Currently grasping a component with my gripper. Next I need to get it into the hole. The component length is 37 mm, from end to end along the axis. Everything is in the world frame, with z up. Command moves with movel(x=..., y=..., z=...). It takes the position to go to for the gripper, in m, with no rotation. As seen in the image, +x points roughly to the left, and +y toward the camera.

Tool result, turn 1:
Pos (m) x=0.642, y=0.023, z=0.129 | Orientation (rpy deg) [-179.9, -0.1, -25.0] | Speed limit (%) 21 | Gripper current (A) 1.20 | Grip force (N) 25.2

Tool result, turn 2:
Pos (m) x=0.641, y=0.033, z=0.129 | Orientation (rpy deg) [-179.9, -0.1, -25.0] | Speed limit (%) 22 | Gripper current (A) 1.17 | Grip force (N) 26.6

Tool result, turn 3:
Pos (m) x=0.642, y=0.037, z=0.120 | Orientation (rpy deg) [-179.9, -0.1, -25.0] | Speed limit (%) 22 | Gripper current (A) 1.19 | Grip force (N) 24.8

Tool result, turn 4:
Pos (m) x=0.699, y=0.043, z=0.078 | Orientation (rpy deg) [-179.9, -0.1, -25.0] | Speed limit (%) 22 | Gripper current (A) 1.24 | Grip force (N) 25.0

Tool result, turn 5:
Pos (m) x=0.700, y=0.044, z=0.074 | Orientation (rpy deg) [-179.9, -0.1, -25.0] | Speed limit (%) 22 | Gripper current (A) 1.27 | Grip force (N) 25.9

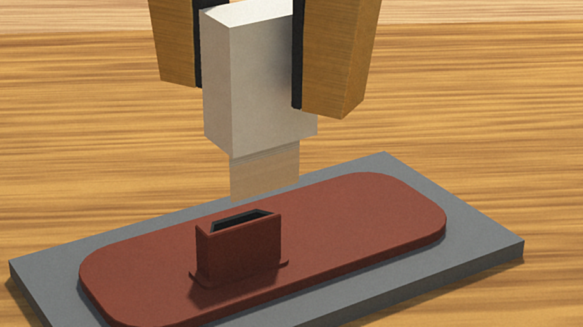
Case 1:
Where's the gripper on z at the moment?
0.074 m

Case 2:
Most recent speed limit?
22%

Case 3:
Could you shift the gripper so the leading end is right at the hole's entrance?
movel(x=0.708, y=0.006, z=0.044)

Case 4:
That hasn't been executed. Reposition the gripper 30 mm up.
movel(x=0.700, y=0.044, z=0.104)
